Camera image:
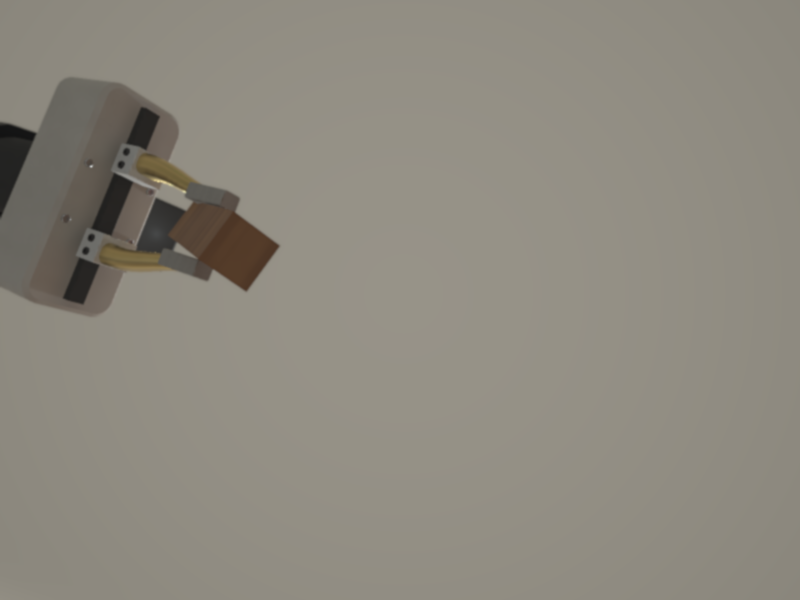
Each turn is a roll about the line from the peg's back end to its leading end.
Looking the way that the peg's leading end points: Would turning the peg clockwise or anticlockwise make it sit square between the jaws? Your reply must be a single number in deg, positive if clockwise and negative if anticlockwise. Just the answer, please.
14
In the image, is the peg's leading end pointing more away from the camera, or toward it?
Toward
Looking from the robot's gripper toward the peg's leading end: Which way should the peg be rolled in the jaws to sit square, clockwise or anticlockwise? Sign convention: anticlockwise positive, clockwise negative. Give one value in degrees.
-14
